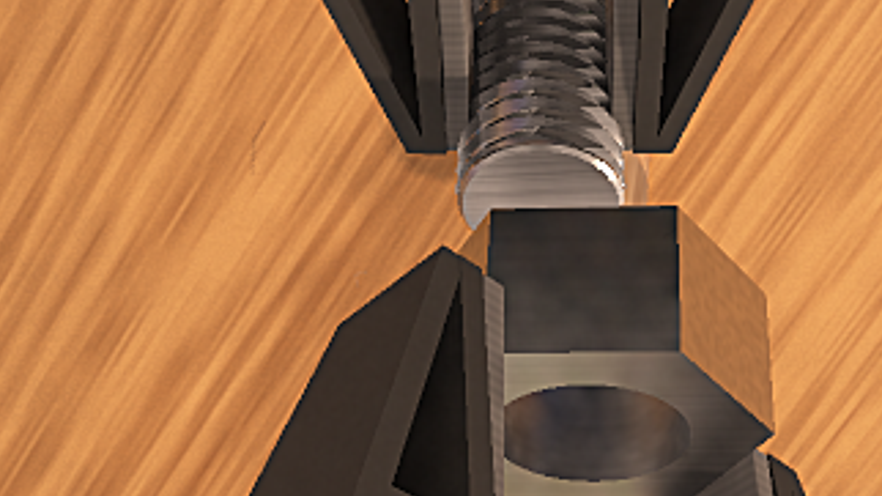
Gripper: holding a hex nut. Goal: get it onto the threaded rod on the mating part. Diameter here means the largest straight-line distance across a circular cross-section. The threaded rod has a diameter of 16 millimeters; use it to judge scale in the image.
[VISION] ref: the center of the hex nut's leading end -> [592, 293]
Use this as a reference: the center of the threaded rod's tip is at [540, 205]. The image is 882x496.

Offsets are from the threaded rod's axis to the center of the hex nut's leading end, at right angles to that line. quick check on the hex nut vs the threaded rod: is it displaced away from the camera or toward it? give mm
toward the camera, 1.9 mm
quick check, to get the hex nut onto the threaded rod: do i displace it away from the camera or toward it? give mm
away from the camera, 1.9 mm
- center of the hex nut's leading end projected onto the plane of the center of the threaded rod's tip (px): [589, 191]
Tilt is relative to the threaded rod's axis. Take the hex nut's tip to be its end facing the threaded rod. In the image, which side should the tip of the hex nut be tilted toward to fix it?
Left
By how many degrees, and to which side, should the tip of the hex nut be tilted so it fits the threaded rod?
2° to the left
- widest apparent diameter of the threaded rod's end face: 157 px
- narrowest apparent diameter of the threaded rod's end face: 105 px
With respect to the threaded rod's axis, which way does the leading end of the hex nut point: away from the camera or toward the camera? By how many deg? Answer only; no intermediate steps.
toward, 6°
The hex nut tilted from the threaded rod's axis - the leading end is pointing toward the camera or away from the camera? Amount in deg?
toward, 6°
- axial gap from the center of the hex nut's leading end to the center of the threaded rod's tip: 12.0 mm
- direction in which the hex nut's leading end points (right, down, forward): [0.03, -0.79, 0.61]
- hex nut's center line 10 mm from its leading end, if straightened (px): [594, 389]
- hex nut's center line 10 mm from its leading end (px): [590, 396]
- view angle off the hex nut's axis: 57°
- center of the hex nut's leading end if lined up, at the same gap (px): [540, 307]
